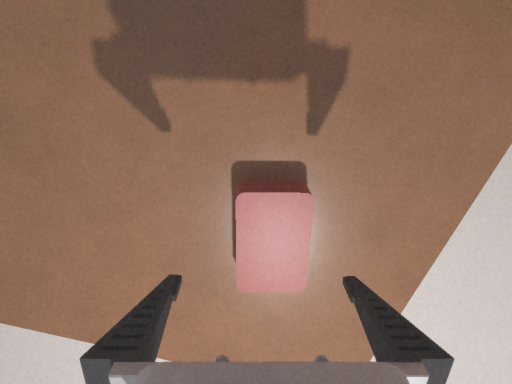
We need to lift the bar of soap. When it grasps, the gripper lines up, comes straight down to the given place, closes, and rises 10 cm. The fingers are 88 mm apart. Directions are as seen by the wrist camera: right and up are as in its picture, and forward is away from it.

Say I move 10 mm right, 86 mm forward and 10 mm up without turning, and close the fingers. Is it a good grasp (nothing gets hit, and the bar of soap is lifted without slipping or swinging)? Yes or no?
Yes

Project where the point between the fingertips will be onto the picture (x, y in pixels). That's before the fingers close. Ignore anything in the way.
[272, 236]

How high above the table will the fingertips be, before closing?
12 mm
